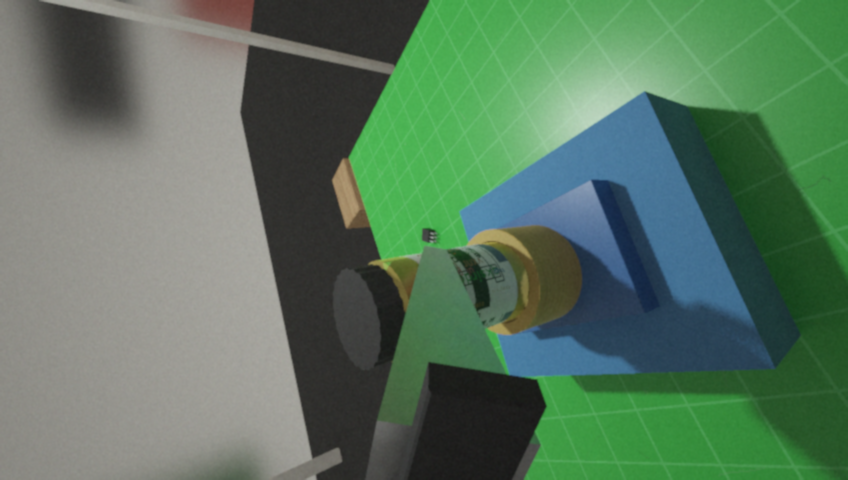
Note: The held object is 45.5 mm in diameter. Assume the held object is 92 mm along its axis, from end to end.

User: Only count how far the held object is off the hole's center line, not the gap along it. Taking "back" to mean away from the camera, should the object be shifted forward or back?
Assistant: back
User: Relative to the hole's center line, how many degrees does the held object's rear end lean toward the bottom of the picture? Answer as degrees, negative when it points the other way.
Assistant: +1
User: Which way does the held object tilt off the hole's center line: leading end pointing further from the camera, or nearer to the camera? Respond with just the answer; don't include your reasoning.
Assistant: Further
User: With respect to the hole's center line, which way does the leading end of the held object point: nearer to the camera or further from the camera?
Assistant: Further
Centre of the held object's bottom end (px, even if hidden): (498, 280)
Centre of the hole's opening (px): (494, 282)
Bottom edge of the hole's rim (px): (505, 323)
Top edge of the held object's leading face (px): (488, 246)
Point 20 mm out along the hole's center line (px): (470, 287)
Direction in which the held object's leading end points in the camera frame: [0.79, -0.11, 0.61]
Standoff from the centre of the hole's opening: 2 mm
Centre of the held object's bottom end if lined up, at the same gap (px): (492, 282)
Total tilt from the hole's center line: 2 deg
